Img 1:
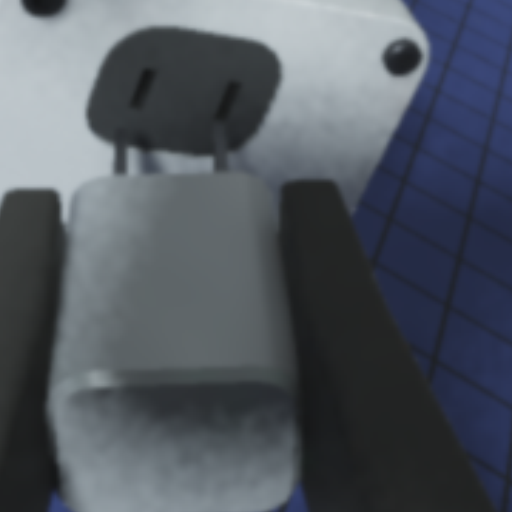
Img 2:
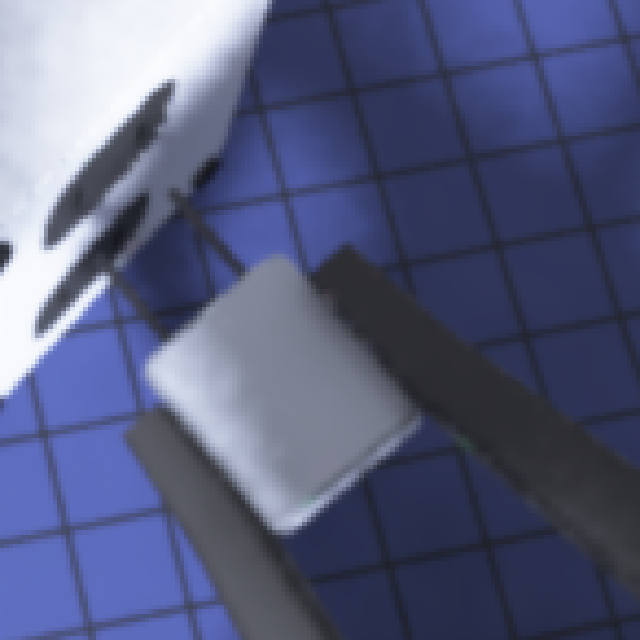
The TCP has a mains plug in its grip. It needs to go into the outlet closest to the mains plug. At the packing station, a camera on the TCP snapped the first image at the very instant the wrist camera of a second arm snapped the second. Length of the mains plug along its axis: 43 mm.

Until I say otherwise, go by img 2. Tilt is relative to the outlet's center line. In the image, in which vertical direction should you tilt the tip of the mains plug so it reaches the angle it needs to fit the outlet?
Down
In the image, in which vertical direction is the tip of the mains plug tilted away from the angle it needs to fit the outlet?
Up
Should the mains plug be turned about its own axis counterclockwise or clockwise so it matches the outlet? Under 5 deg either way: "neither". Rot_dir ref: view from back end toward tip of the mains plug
Clockwise
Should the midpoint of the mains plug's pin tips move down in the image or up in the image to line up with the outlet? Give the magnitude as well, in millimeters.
Up, 4 mm
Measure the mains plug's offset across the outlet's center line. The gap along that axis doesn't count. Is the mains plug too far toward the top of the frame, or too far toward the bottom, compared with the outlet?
Too far toward the bottom
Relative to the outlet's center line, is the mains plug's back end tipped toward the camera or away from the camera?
Toward
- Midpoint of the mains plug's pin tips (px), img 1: [169, 143]
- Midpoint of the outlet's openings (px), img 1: [186, 95]
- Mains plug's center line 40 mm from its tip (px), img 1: [175, 422]
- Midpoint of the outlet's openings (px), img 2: [109, 166]
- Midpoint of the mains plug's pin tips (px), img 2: [136, 226]
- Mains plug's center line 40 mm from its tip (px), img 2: [335, 458]
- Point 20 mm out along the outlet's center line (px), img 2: [227, 260]
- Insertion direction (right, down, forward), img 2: [-0.75, -0.64, 0.16]
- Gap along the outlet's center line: 8 mm
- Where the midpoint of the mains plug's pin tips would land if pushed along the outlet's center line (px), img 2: [92, 191]
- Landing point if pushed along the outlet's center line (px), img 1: [159, 105]
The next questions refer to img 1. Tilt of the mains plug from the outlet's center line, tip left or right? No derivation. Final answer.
Right
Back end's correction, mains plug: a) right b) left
a
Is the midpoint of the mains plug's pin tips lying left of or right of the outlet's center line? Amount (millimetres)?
Left, 4 mm
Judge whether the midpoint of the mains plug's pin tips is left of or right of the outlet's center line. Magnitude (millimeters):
Left, 4 mm
